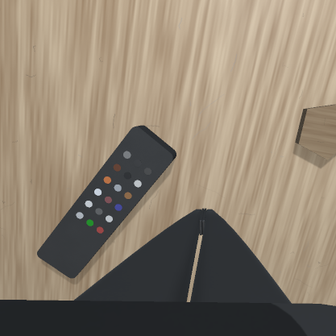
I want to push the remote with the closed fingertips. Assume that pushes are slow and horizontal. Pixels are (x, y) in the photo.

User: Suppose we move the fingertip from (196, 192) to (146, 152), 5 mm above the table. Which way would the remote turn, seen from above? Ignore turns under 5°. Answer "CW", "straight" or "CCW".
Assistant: CCW

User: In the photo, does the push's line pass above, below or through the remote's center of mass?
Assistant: Above it

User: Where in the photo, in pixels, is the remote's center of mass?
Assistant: (105, 204)

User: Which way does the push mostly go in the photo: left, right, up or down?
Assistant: left
